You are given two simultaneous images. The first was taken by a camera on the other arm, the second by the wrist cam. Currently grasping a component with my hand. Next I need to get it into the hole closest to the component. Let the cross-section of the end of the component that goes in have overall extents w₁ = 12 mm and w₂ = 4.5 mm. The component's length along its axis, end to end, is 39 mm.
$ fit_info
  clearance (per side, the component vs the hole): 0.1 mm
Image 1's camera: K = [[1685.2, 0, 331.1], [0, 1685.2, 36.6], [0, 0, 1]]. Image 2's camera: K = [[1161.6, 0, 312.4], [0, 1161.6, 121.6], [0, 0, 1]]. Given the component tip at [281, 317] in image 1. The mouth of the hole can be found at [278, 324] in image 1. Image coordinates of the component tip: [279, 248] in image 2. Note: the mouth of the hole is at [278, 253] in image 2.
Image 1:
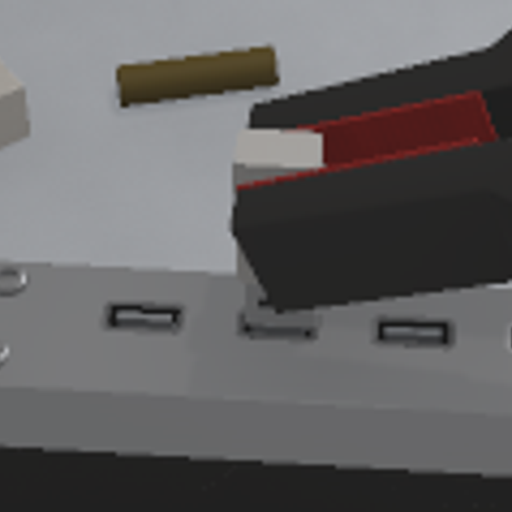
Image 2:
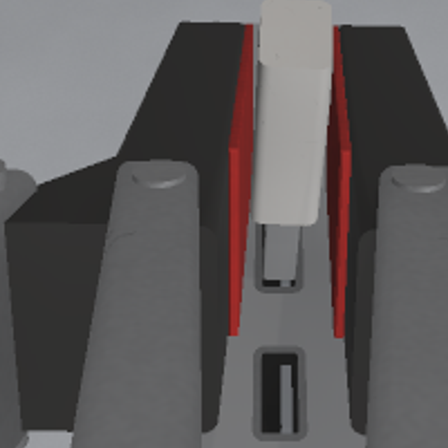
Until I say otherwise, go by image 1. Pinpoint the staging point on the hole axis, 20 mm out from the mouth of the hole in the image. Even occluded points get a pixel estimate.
[277, 245]
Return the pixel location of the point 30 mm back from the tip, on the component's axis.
[279, 189]
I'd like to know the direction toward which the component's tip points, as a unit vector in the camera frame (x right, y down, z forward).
[0.00, 0.79, 0.61]
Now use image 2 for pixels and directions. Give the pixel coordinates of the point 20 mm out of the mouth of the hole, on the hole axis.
[280, 154]
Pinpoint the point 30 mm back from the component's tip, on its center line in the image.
[291, 88]
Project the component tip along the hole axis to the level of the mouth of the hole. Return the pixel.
[279, 257]
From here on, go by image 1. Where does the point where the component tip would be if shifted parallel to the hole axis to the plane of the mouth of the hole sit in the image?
[282, 324]
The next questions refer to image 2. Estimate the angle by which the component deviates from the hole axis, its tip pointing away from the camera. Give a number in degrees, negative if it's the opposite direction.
-1
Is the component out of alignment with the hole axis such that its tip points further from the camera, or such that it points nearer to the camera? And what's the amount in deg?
Nearer, 1 deg
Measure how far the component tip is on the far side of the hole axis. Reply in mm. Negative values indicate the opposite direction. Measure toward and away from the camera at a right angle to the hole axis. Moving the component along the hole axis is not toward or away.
-0.7
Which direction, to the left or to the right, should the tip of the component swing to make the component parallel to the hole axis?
Right
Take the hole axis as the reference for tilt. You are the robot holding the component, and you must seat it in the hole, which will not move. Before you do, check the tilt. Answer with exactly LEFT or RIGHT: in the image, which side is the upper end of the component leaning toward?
RIGHT
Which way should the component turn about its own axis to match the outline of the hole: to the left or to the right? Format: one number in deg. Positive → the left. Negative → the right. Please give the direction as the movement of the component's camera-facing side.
-1
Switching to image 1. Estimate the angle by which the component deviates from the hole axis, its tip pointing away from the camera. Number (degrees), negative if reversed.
-3
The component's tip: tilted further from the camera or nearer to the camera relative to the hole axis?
Nearer
